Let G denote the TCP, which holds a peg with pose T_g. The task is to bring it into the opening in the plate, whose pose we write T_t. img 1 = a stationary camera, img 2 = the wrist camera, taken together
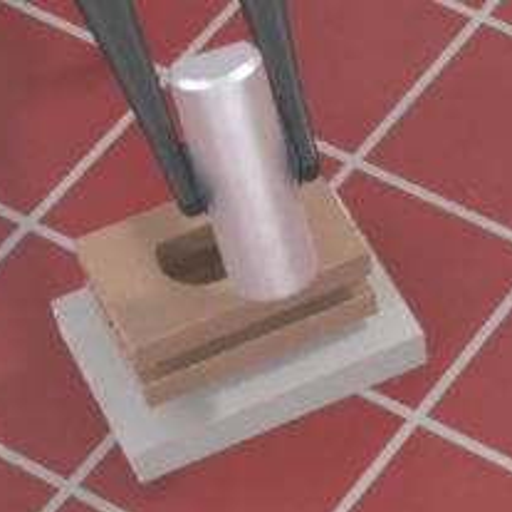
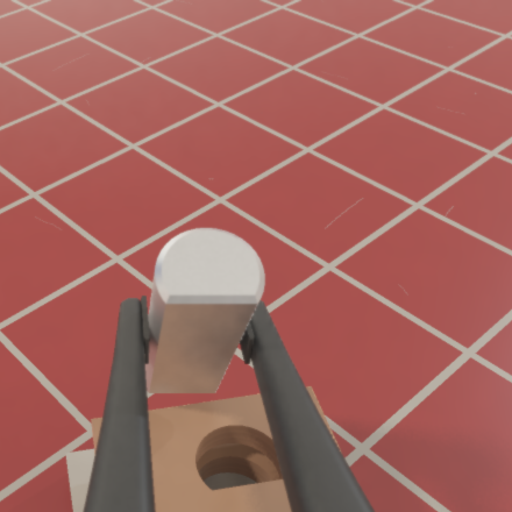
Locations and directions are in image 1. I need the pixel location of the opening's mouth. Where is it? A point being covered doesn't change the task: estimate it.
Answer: [201, 249]
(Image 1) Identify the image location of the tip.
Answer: [275, 279]
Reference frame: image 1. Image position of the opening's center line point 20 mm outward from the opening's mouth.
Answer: [187, 188]
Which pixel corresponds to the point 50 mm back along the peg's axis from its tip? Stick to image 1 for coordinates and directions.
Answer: [216, 72]
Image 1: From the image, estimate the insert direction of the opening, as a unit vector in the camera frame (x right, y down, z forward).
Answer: [0.03, 0.54, 0.84]
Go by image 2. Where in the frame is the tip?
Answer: [180, 372]
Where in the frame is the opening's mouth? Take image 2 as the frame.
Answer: [239, 461]
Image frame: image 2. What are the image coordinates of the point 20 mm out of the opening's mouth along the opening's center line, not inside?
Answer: [249, 410]
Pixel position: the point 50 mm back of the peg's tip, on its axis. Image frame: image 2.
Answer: [208, 279]
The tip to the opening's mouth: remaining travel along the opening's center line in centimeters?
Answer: 0.78 cm
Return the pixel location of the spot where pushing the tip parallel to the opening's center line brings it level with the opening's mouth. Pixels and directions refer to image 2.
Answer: [179, 392]
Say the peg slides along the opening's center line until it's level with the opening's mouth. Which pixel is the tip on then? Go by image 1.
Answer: [280, 302]
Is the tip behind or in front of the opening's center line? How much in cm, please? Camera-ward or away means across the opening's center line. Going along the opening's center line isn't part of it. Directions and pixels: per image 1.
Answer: in front, 1.92 cm
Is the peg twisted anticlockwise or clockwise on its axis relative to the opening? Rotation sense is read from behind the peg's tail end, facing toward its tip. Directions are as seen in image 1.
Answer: clockwise
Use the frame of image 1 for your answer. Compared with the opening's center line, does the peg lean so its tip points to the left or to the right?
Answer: right
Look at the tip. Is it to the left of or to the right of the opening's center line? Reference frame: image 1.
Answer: right
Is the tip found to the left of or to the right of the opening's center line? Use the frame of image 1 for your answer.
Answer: right
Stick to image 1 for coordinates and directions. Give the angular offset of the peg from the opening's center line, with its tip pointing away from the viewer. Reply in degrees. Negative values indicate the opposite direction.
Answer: -19.5
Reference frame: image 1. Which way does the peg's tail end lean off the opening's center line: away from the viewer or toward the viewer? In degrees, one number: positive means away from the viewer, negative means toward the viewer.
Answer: 19.5
